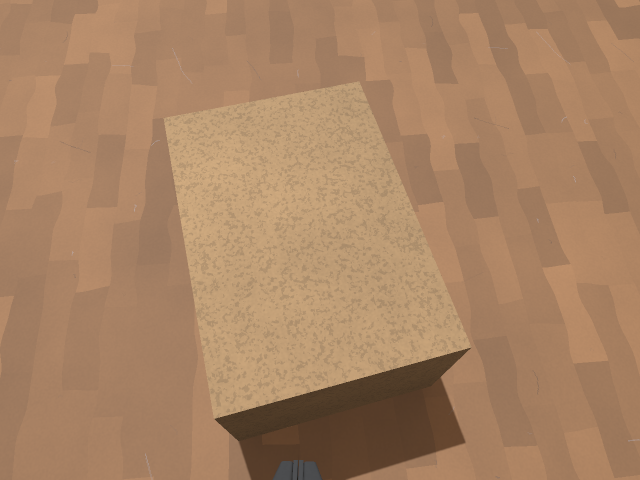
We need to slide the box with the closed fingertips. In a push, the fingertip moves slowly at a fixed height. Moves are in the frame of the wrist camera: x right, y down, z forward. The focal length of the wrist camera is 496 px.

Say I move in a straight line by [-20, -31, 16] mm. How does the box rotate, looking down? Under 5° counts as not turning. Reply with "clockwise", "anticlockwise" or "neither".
clockwise

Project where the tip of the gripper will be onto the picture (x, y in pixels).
[227, 333]

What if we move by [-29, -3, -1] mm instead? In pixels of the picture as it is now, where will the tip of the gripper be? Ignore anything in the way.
[177, 463]
